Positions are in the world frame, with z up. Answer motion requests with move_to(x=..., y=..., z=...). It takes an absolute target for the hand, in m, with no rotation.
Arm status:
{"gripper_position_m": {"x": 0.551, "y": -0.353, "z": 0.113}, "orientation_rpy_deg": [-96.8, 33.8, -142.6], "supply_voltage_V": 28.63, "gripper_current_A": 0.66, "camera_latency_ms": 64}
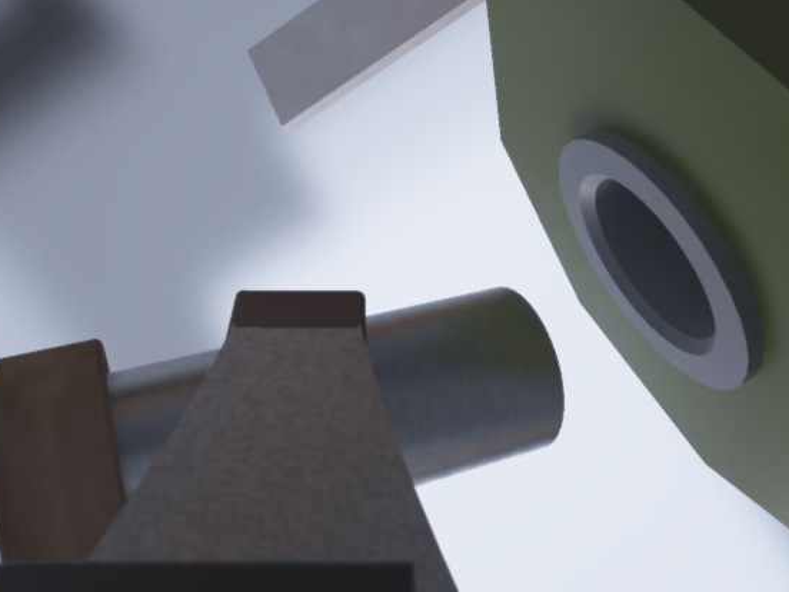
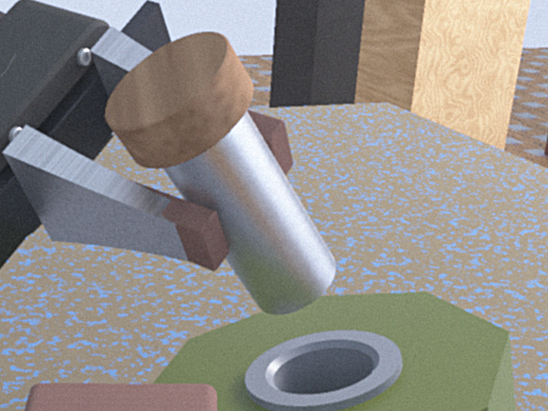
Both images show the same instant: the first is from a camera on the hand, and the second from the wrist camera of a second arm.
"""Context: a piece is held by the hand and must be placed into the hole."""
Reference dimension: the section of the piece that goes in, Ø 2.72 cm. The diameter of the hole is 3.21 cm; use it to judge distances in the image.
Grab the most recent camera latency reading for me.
64 ms

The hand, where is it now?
{"x": 0.551, "y": -0.353, "z": 0.113}
